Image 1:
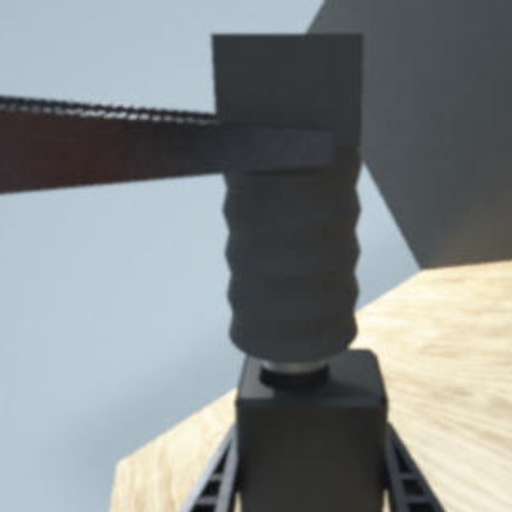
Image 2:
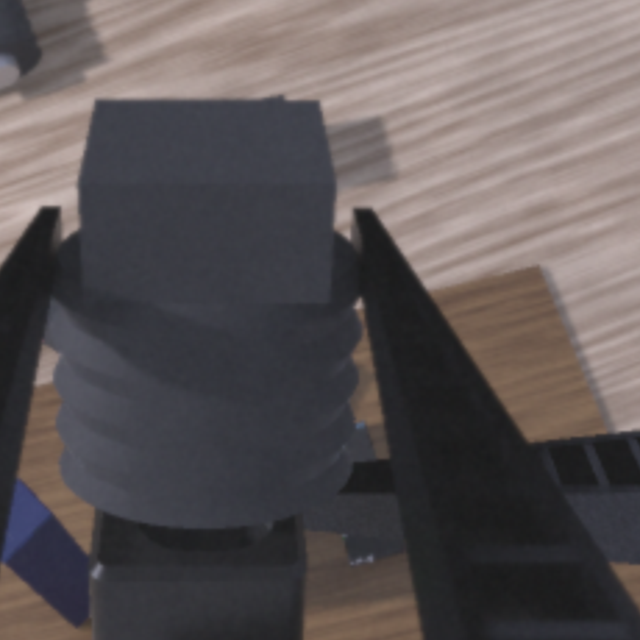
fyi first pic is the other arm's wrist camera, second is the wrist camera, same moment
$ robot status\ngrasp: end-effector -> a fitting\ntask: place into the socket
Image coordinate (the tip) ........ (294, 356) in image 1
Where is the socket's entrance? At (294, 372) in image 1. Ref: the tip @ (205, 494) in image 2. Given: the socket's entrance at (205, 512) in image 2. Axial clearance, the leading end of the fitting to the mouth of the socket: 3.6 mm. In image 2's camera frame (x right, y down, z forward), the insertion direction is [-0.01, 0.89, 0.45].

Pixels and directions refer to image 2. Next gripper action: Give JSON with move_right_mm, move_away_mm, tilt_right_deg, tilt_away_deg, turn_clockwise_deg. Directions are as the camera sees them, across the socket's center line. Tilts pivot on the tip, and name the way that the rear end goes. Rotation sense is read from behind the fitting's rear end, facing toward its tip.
{"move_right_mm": 0.0, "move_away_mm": 0.0, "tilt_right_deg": 0, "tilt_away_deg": 0, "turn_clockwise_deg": 0}
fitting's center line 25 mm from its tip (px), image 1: (292, 242)
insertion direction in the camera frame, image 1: [0.00, 0.92, 0.39]
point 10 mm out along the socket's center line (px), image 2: (206, 463)
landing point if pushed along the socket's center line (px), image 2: (205, 512)
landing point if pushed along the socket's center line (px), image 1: (294, 372)
